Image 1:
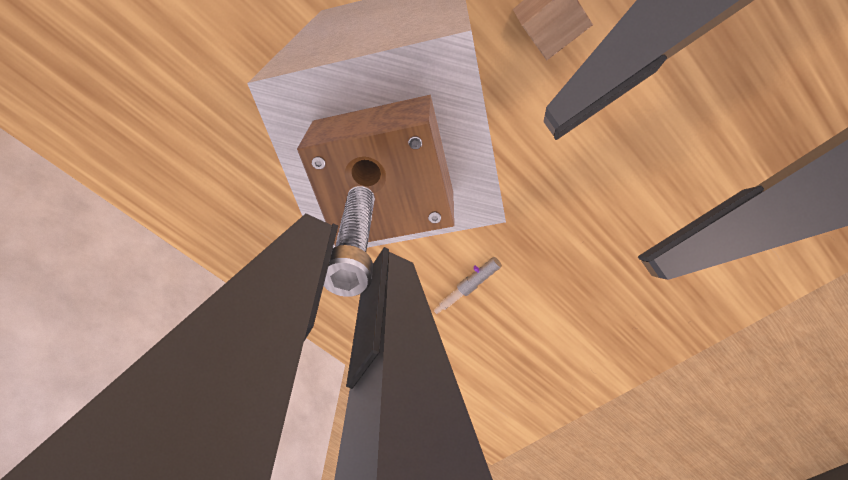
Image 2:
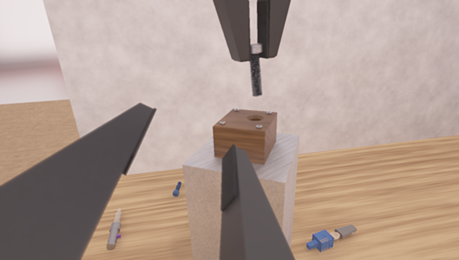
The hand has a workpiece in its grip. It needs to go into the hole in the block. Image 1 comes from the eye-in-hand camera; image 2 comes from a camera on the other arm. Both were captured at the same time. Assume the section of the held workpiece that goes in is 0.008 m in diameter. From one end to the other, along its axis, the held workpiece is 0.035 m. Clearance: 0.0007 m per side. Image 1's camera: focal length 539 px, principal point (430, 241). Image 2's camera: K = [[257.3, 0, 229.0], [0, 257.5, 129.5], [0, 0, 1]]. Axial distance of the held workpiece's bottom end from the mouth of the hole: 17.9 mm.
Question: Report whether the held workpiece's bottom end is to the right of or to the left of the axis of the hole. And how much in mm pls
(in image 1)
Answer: 0 mm
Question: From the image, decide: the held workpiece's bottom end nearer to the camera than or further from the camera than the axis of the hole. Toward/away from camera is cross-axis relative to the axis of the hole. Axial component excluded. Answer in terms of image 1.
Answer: nearer
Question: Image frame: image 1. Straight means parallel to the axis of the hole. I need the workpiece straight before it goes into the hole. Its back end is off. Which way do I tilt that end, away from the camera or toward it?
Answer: Toward the camera.
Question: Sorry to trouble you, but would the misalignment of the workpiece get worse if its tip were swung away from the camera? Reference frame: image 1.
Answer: No
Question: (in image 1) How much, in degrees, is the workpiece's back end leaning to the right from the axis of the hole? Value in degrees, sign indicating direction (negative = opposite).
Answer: 2
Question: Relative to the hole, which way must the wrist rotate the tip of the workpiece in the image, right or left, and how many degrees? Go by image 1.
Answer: Right, 2 degrees
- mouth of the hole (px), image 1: (365, 175)
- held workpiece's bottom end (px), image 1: (361, 196)
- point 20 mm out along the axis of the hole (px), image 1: (356, 207)
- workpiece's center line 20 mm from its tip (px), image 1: (352, 240)
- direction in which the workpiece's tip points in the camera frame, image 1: [0.01, -0.62, 0.78]
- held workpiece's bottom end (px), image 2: (257, 95)
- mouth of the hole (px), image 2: (255, 118)
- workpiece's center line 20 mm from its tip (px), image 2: (255, 67)
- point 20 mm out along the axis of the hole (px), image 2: (255, 91)
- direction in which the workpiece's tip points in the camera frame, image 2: [0.12, 0.93, 0.34]
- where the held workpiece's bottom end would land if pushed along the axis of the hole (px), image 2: (257, 118)
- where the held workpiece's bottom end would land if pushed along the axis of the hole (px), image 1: (368, 169)
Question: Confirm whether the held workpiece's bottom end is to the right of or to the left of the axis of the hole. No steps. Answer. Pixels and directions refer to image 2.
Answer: right
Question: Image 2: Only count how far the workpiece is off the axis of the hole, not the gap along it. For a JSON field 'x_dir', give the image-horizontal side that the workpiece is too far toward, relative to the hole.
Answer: right
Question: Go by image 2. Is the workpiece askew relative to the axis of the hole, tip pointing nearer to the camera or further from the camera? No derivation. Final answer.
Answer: nearer
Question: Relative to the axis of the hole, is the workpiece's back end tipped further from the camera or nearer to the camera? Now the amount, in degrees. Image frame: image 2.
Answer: 2° further
